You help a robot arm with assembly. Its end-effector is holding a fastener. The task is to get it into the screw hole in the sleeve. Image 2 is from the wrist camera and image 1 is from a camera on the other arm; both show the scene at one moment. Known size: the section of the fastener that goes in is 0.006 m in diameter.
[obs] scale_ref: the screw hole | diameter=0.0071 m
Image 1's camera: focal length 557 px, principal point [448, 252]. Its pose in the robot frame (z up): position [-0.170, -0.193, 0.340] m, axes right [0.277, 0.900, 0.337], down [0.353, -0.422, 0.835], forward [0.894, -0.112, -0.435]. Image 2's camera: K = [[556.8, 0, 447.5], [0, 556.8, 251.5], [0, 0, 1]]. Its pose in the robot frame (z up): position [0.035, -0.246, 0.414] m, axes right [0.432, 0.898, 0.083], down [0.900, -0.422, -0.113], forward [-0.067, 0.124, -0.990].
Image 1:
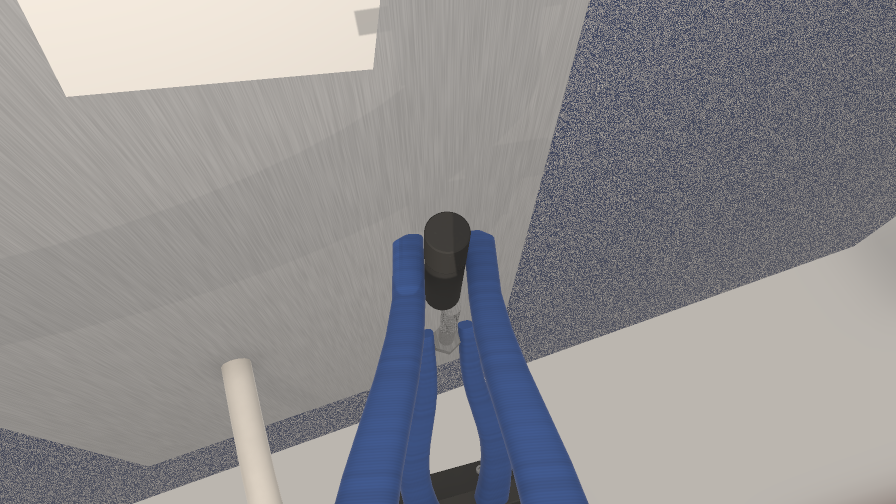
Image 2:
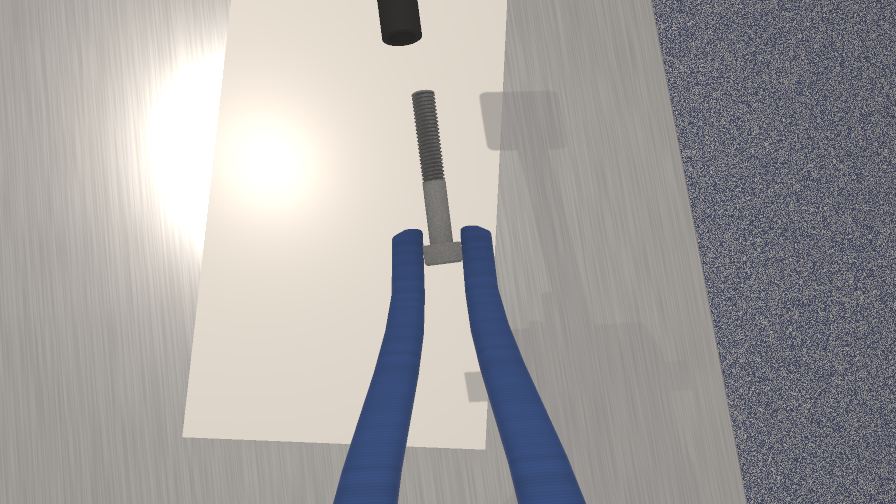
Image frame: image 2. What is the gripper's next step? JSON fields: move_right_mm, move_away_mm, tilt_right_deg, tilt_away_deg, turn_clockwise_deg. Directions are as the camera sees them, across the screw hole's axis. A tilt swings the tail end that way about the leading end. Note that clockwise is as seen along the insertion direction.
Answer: {"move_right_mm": -3.3, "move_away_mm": -0.1, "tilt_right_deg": 0, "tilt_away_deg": 0, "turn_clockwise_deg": 0}
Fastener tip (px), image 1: [451, 306]
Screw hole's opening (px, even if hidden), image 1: [442, 293]
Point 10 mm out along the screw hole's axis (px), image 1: [441, 304]
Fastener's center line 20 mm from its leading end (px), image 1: [448, 324]
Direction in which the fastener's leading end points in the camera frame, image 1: [0.04, -0.40, -0.92]
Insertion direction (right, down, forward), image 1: [0.04, -0.40, -0.92]
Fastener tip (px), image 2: [422, 93]
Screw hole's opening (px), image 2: [402, 37]
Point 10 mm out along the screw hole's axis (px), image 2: [407, 77]
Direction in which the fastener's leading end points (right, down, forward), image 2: [-0.12, -0.99, 0.02]
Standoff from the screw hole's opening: 14.5 mm
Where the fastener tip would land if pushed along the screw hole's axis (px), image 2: [415, 36]
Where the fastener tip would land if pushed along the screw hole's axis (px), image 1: [453, 290]
